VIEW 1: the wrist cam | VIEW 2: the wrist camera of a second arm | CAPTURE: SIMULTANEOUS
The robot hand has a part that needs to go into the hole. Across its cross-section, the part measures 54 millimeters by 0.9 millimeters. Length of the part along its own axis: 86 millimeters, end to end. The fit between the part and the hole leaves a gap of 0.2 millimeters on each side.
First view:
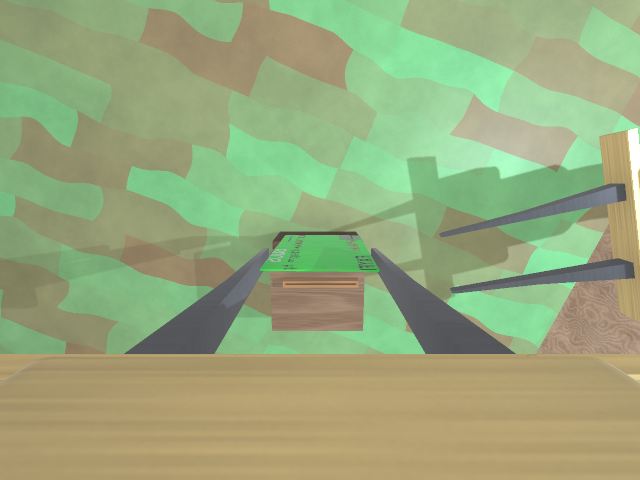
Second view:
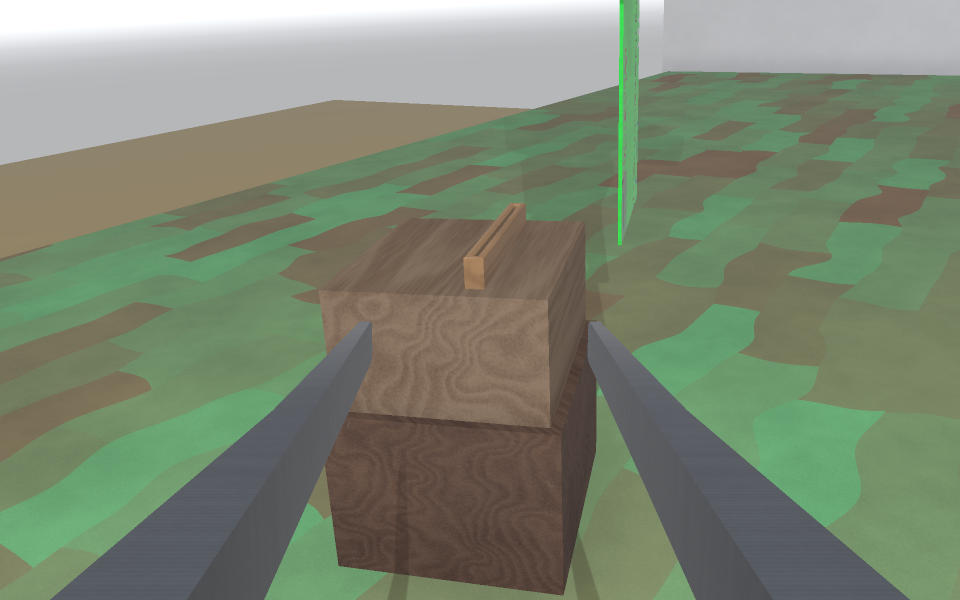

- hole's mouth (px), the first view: (320, 284)
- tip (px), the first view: (322, 235)
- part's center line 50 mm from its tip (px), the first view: (320, 251)
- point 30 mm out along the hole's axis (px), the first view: (320, 299)
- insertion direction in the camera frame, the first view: [0.00, -0.19, 0.98]
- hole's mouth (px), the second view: (497, 227)
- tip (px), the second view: (628, 219)
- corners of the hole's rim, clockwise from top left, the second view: (513, 205), (517, 205), (478, 253), (473, 253)
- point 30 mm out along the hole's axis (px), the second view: (493, 126)
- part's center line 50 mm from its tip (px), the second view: (630, 36)
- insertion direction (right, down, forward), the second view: [0.05, 0.93, 0.36]
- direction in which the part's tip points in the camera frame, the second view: [0.05, 0.94, 0.33]
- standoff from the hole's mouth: 3.5 mm
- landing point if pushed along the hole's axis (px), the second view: (628, 231)
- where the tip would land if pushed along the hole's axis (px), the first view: (322, 234)
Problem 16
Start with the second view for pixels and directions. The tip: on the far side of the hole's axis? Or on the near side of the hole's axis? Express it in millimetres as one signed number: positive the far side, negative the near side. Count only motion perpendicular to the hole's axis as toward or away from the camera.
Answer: -7.4
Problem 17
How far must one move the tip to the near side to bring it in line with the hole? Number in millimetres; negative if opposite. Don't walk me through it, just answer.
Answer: -7.4
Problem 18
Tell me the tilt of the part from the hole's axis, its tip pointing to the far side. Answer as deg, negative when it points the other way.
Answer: -1
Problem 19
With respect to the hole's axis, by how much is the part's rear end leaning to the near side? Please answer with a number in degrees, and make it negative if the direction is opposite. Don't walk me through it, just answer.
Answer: -1
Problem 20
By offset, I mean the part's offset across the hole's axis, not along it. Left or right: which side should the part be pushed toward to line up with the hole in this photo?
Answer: left
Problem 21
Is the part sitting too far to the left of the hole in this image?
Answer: No
